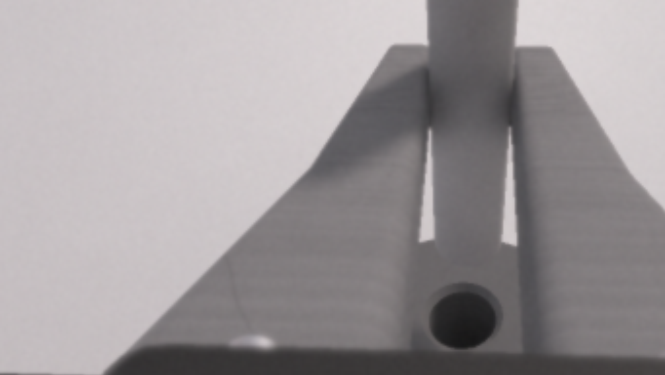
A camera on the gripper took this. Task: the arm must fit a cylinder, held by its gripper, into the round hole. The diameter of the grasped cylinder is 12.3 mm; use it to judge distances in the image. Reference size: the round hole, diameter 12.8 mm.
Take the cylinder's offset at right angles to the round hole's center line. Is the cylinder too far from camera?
Yes
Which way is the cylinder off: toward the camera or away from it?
Away from the camera, 6.1 mm.
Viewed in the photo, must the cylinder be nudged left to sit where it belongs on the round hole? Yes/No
Yes
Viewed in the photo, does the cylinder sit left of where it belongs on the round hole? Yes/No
No
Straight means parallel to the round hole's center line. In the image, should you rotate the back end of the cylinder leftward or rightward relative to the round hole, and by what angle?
Leftward, 3°
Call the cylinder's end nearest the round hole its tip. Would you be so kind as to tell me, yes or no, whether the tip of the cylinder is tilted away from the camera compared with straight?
Yes
